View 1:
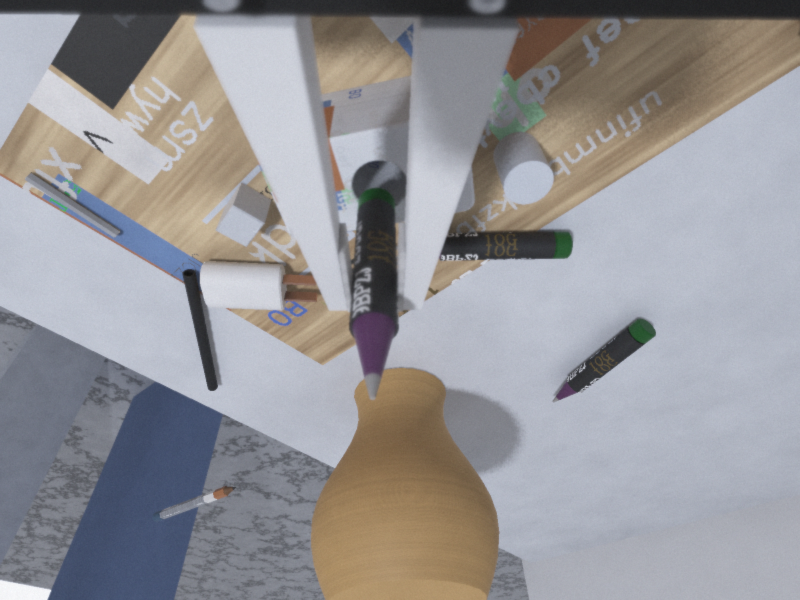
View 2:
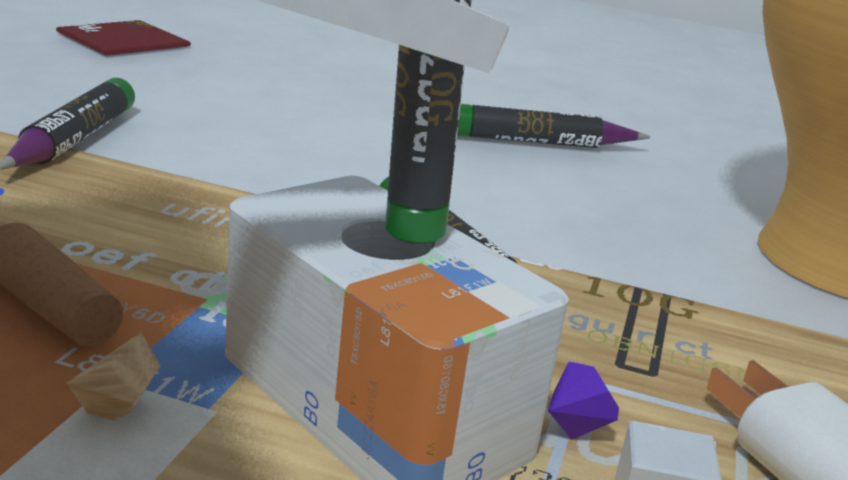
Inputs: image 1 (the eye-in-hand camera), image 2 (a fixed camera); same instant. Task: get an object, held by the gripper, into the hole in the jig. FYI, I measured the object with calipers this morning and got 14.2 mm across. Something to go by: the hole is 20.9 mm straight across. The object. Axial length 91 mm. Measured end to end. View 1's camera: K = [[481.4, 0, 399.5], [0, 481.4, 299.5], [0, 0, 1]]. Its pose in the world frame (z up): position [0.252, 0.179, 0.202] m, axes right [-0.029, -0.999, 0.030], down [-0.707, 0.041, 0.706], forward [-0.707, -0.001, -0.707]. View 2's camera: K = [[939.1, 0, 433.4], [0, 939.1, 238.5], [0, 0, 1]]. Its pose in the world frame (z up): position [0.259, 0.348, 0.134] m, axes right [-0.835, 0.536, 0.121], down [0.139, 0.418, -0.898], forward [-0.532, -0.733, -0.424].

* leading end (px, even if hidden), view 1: (376, 202)
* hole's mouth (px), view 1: (379, 186)
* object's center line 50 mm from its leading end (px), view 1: (374, 288)
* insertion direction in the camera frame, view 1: [-0.03, -0.71, 0.71]
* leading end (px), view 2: (415, 231)
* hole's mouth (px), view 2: (387, 237)
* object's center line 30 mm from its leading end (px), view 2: (427, 107)
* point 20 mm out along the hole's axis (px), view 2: (396, 155)
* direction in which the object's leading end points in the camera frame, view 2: [-0.09, 0.89, 0.45]
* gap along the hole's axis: 1.3 mm
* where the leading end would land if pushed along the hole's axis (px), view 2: (414, 237)
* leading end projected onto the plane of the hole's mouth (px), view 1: (376, 200)
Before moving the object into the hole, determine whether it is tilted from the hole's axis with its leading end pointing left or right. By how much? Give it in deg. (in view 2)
right, 2°
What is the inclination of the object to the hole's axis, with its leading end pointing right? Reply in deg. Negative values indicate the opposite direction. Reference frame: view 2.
+2
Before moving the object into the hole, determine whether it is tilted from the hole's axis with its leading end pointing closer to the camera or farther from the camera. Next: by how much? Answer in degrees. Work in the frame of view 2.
farther, 1°
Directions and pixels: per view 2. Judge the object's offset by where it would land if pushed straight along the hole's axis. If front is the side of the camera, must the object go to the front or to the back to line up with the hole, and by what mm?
To the front, 2.3 mm.
